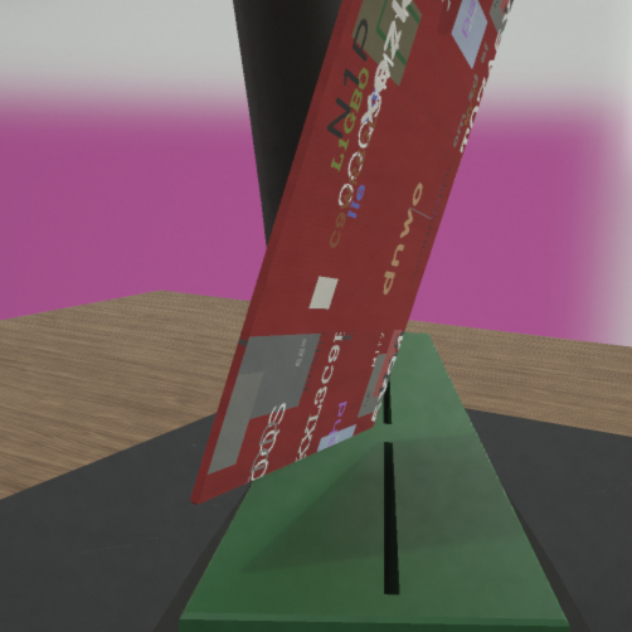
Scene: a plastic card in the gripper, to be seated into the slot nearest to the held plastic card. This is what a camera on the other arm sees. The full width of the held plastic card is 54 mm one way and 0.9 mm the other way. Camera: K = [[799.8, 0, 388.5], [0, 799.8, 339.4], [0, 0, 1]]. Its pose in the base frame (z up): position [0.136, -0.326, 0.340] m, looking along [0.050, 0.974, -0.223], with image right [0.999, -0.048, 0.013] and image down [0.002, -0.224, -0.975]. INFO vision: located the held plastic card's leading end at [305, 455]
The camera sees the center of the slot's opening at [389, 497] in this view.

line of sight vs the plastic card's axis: 73.9 deg
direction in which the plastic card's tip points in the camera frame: [-0.31, 0.94, 0.11]
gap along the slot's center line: 5.0 mm
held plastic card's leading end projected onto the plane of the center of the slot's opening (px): [304, 495]
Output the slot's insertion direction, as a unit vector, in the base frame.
[-0.01, -0.10, -0.99]
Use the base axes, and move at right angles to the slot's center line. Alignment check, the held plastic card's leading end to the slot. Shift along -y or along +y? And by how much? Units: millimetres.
-y, 0.7 mm
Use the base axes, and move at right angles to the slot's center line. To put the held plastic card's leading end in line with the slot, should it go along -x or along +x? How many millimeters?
+x, 10.5 mm
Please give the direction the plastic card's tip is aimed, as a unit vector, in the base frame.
[-0.30, -0.09, -0.95]
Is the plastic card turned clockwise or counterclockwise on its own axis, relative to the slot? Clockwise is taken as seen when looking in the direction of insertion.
clockwise
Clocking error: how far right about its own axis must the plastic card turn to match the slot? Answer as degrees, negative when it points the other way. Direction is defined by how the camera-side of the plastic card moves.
17.2
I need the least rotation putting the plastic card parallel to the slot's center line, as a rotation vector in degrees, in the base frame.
[0, -17, 2]
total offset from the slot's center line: 10.5 mm
